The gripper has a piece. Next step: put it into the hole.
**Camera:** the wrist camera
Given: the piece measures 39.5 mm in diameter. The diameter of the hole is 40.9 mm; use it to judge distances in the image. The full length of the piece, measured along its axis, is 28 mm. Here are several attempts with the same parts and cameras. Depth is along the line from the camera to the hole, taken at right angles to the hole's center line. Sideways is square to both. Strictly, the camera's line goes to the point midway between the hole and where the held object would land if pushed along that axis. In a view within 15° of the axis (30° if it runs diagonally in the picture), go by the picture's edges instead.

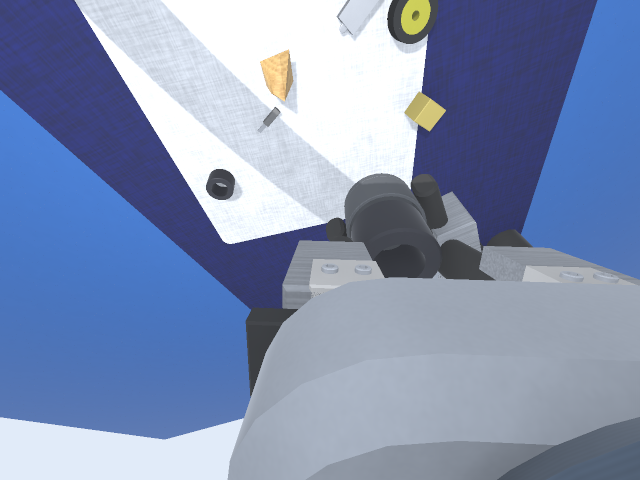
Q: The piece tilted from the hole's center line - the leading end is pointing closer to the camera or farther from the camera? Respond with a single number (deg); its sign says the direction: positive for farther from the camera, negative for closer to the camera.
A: 0
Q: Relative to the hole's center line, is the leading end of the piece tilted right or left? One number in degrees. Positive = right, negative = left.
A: 0
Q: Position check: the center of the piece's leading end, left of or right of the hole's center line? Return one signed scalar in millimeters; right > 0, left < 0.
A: -0.1
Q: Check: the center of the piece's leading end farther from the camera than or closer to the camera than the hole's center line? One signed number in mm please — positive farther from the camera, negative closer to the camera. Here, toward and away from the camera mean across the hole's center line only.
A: 0.1
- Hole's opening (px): (386, 229)
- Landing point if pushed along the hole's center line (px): (386, 230)
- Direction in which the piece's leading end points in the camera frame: [0.03, -0.56, 0.83]

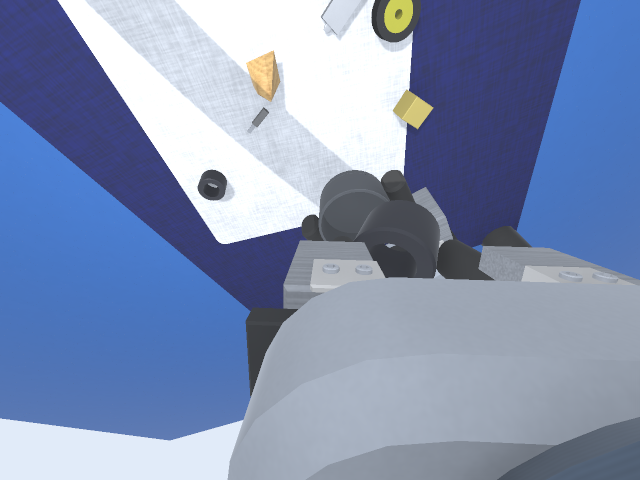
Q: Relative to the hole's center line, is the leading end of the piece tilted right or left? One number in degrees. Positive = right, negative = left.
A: 22
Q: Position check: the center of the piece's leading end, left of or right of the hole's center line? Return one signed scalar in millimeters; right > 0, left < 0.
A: 21.4
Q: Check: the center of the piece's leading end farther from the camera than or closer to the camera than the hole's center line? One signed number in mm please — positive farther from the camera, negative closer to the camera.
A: 8.2
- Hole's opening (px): (356, 225)
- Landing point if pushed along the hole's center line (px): (397, 225)
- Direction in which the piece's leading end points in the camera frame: [0.41, -0.54, 0.73]

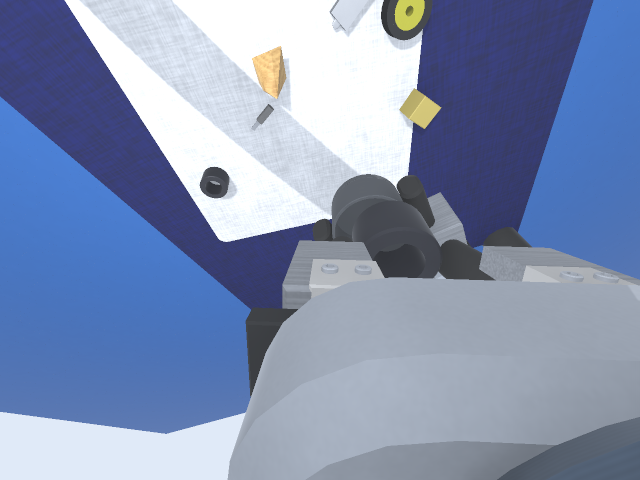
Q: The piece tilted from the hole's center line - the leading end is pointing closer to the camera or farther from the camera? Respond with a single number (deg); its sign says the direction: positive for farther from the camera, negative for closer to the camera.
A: 3
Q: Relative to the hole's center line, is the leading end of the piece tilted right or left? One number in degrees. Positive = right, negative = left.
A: 1
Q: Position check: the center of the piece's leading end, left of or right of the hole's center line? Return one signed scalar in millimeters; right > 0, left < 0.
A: 8.2
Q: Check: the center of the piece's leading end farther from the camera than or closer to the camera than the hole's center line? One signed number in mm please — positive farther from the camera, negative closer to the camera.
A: 3.4
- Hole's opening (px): (371, 231)
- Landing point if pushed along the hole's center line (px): (387, 232)
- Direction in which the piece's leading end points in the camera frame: [0.06, -0.54, 0.84]

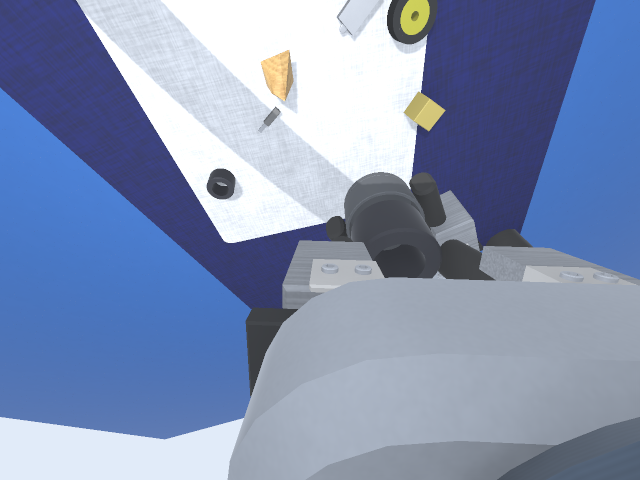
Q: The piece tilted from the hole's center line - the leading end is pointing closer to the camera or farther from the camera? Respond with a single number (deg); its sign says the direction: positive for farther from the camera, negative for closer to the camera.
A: 0
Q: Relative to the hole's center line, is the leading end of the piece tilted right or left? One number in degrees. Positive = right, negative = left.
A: 0
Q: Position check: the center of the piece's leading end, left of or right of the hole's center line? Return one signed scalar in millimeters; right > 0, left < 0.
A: 0.0
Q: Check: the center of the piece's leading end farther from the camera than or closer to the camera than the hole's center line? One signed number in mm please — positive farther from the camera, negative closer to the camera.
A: 0.0
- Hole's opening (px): (385, 227)
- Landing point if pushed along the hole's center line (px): (385, 227)
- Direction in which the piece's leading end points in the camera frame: [0.03, -0.56, 0.83]

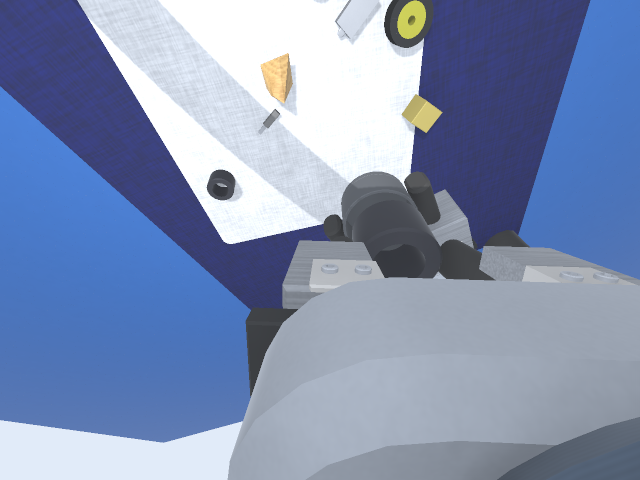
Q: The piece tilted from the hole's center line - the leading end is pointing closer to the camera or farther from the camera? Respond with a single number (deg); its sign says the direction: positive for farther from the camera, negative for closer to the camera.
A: 1
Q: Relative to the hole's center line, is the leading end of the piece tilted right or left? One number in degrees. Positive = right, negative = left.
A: 1
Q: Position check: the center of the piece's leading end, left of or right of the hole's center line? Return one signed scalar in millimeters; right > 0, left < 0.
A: 2.3
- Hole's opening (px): (380, 225)
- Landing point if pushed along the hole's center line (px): (384, 224)
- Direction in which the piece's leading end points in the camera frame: [0.06, -0.55, 0.83]

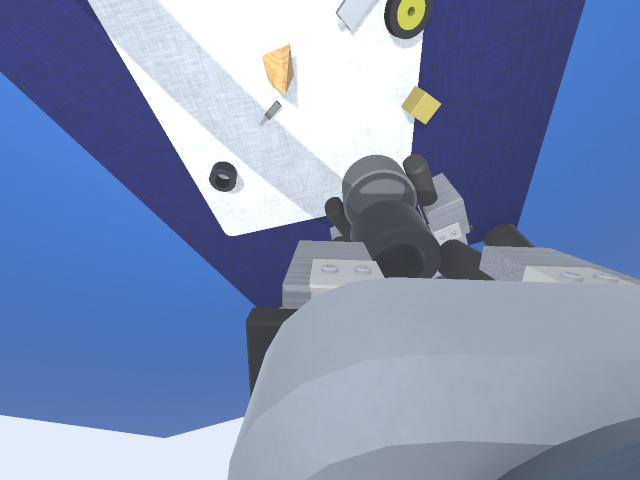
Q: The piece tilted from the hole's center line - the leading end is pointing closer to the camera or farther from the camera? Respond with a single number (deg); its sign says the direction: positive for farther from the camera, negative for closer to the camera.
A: 0
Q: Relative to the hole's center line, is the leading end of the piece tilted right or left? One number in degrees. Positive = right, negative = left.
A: -2
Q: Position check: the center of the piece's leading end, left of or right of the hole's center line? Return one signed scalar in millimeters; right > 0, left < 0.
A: -2.1
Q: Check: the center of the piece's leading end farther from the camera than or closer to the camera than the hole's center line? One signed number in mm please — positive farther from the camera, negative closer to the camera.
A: 6.0
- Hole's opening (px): (379, 205)
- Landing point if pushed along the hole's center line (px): (379, 214)
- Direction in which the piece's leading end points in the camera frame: [0.01, -0.55, 0.84]
